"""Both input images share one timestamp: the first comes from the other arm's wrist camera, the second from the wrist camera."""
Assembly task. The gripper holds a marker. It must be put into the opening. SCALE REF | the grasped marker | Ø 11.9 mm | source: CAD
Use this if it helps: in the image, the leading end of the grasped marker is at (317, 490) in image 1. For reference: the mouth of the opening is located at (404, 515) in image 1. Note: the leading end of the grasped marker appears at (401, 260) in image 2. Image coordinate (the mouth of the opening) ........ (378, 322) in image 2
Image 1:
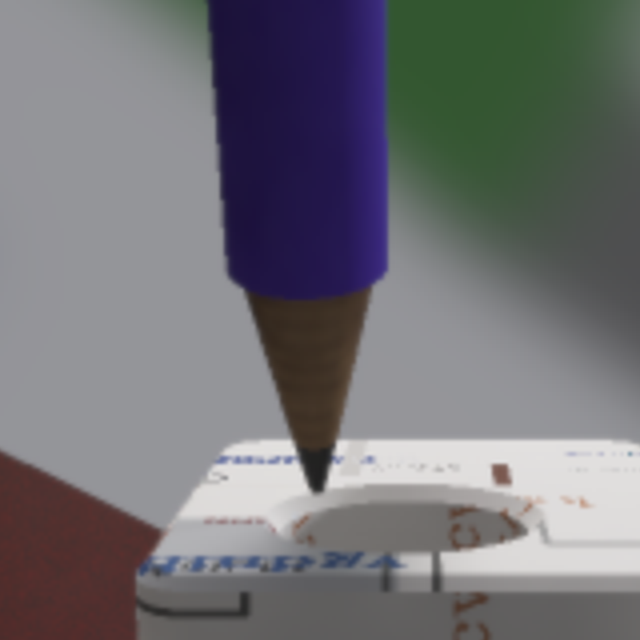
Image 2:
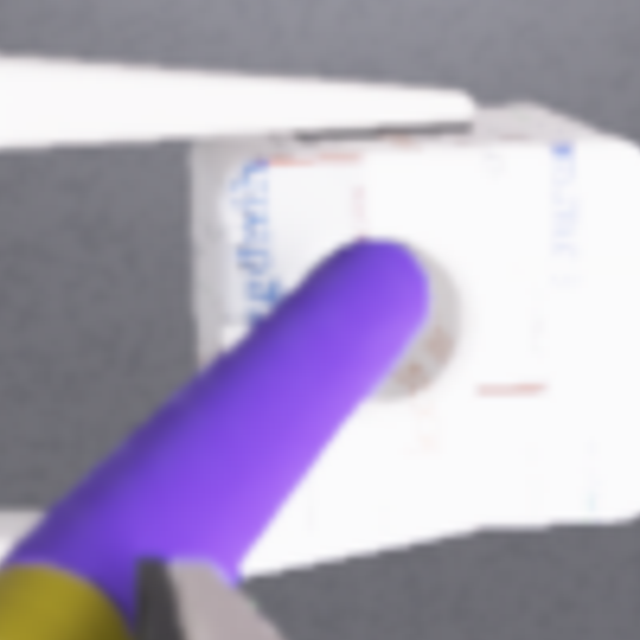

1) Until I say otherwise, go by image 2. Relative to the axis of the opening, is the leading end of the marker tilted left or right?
Right

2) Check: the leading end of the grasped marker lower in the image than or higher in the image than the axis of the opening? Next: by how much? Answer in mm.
7 mm higher

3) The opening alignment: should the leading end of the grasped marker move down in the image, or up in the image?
Down

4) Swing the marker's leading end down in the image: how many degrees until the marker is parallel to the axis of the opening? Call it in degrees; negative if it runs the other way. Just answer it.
1

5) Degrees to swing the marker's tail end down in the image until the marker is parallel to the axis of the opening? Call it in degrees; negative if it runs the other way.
-1
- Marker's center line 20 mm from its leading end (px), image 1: (307, 257)
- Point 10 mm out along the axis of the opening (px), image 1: (404, 388)
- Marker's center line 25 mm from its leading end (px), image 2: (361, 304)
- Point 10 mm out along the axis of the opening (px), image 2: (393, 340)
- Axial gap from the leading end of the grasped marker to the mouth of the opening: 1 mm
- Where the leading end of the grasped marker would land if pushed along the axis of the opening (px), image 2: (399, 258)
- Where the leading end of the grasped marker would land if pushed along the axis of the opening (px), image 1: (317, 507)
